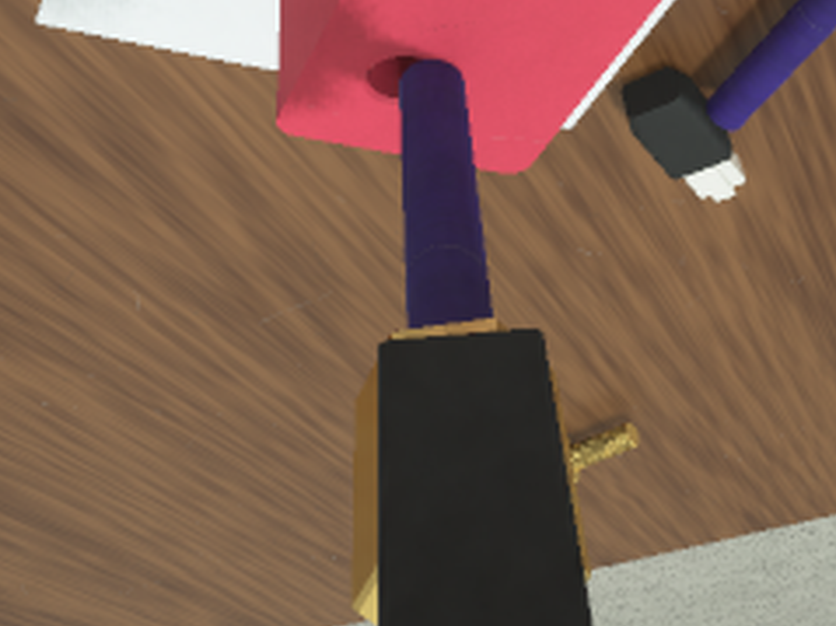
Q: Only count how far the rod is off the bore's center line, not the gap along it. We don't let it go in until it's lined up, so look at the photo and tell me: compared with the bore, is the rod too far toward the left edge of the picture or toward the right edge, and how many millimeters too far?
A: Toward the right edge, 4.1 mm
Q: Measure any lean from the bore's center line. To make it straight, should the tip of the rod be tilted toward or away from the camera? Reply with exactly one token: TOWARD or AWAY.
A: TOWARD
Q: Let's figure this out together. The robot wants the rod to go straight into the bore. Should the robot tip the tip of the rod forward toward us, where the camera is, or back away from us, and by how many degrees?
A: Forward toward us, 16 degrees.
